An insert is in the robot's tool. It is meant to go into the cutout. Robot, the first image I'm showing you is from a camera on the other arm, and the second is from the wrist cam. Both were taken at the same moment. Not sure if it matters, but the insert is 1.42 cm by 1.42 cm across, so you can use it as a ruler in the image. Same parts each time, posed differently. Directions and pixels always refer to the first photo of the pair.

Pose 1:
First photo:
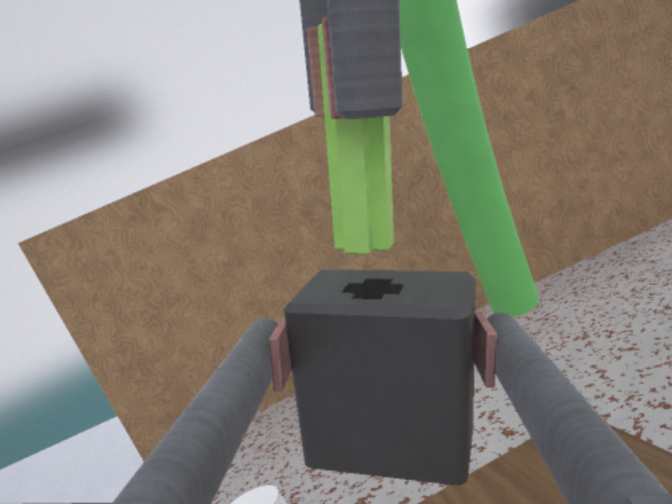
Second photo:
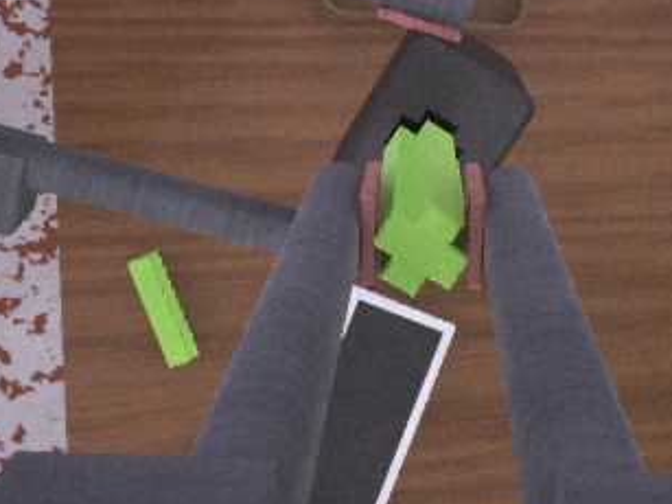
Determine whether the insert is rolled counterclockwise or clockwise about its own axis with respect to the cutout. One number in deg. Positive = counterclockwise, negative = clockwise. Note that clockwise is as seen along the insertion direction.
-1

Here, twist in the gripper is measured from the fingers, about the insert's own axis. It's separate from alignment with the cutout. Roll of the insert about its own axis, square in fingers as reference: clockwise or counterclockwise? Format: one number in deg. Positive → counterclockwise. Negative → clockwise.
-32

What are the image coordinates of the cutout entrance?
(372, 288)

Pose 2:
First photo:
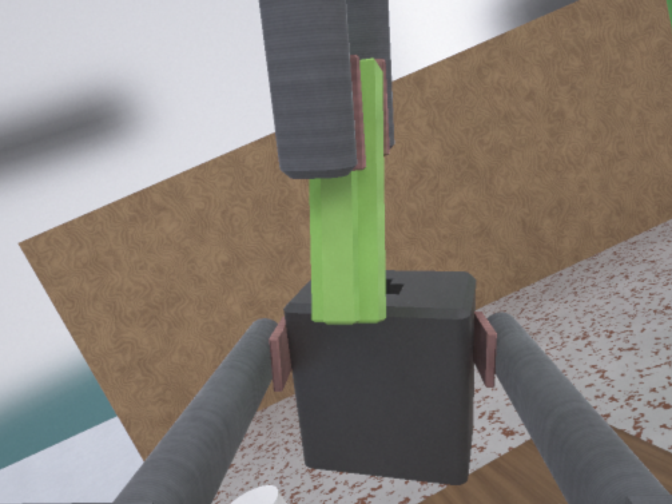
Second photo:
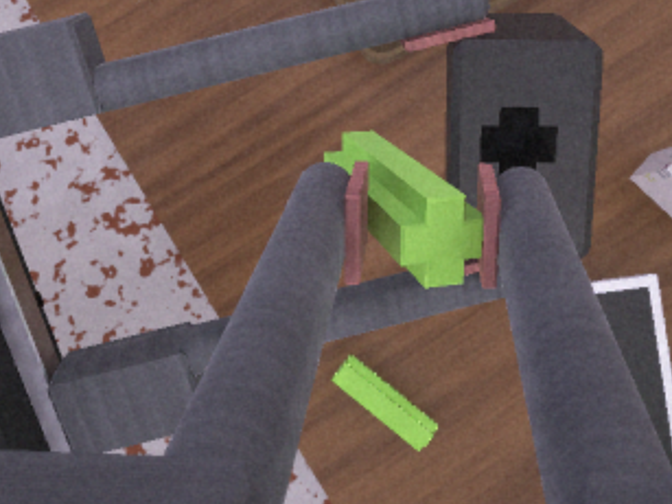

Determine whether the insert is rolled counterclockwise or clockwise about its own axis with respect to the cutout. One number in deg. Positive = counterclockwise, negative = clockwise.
-1

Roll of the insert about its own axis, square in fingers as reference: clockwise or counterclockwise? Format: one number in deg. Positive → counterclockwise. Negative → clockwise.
0

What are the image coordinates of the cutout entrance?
(372, 288)

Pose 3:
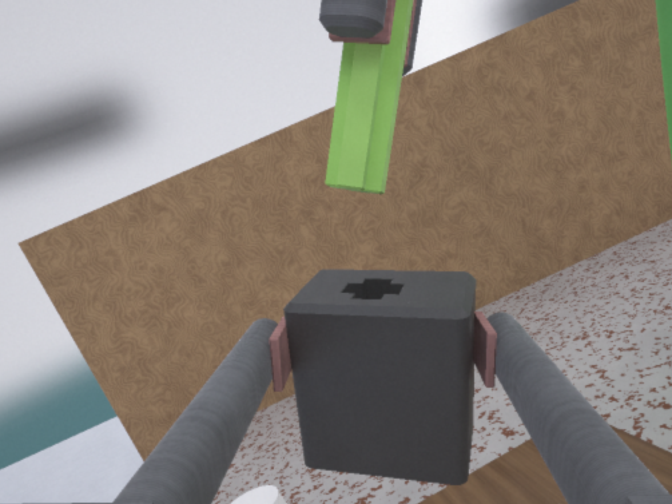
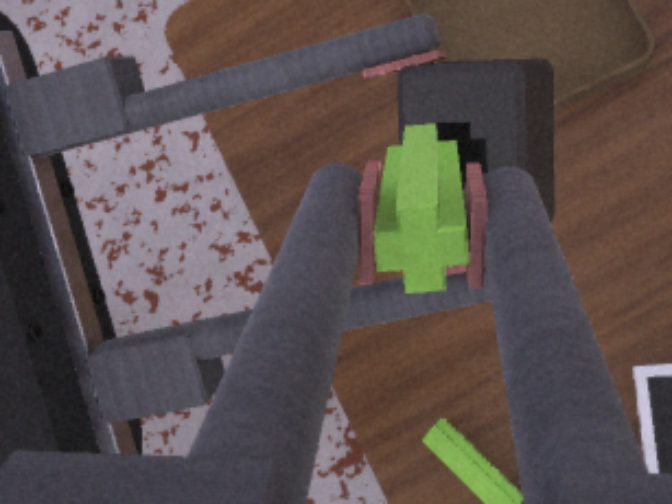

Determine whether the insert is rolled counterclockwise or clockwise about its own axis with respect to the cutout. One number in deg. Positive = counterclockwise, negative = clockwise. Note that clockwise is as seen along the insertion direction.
3

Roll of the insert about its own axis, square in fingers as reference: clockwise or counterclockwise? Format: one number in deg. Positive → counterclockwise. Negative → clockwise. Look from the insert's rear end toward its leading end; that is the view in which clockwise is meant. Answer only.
7

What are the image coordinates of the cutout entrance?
(372, 288)

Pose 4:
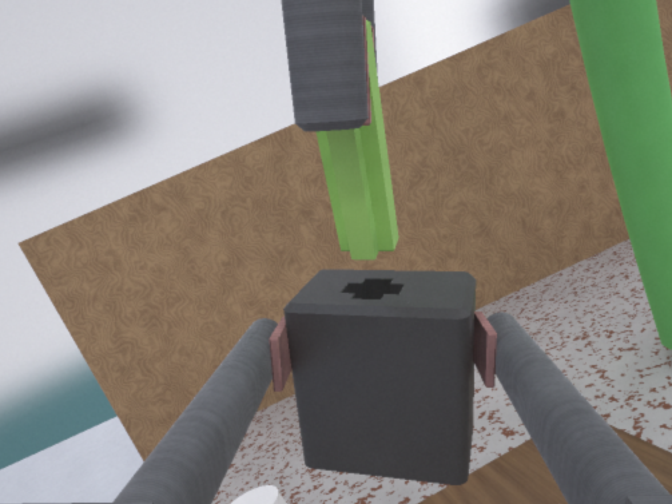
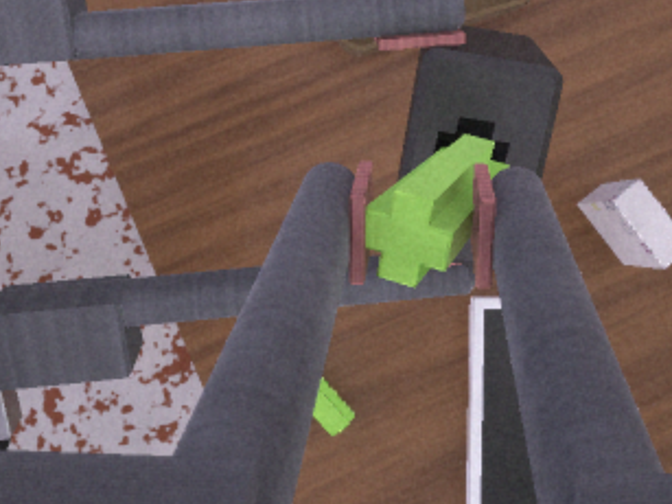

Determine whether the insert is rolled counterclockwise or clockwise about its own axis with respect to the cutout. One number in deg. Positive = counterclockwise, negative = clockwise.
-2

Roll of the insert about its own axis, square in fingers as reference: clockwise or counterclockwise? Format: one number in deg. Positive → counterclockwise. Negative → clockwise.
-11

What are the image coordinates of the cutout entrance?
(372, 288)
